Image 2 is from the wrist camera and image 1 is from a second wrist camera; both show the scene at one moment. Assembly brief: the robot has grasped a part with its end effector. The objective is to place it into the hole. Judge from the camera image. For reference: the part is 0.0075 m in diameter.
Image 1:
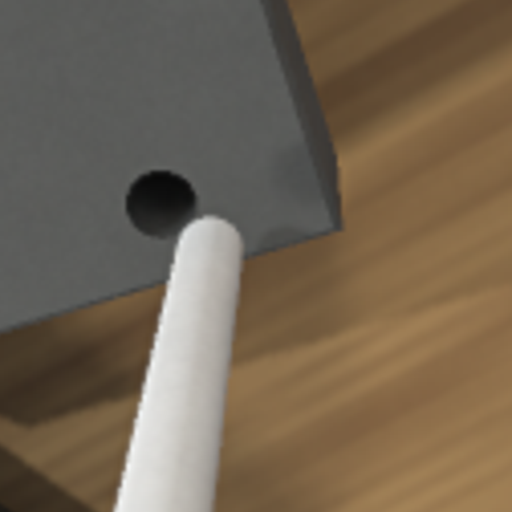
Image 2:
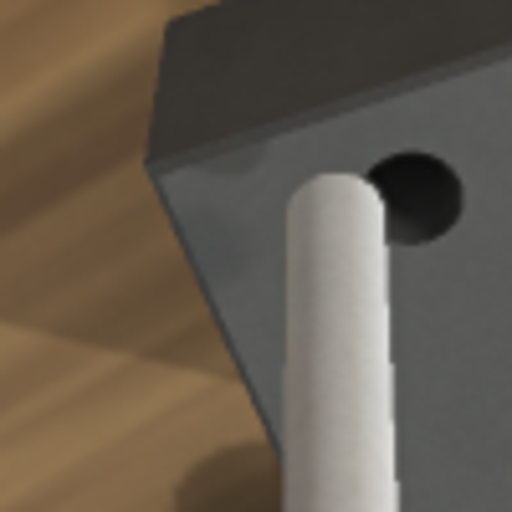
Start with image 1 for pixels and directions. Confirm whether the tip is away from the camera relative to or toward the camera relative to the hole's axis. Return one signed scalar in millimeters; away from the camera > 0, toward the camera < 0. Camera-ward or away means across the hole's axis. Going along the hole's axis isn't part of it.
2.0
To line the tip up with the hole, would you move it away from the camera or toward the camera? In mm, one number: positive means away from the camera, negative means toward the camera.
-2.0
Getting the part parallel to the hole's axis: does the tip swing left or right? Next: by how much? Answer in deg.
Left, 1°
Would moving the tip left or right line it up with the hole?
Left
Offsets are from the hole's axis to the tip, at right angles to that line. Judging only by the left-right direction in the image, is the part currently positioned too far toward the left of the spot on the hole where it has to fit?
No
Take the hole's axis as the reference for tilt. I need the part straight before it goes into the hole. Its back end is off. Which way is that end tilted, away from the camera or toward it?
Toward the camera.
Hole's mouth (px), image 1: [161, 204]
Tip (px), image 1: [210, 249]
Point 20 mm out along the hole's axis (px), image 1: [152, 262]
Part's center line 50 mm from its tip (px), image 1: [187, 383]
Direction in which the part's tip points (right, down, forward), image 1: [0.01, -0.33, 0.94]
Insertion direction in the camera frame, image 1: [0.00, -0.42, 0.91]
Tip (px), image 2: [335, 214]
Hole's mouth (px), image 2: [411, 198]
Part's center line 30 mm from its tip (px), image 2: [339, 453]
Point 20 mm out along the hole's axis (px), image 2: [416, 323]
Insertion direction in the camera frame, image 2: [0.00, -0.48, 0.88]
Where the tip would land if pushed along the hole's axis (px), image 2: [336, 169]
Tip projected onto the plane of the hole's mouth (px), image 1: [212, 227]
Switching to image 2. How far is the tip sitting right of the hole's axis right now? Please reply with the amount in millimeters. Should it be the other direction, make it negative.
-6.0
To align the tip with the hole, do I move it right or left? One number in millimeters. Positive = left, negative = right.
-6.0
